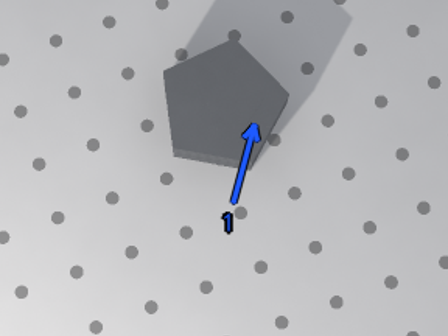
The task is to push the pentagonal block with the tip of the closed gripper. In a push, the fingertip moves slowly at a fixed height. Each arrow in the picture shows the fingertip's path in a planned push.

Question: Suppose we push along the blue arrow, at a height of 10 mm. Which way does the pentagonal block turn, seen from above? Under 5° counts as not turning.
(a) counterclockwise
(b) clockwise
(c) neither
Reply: a
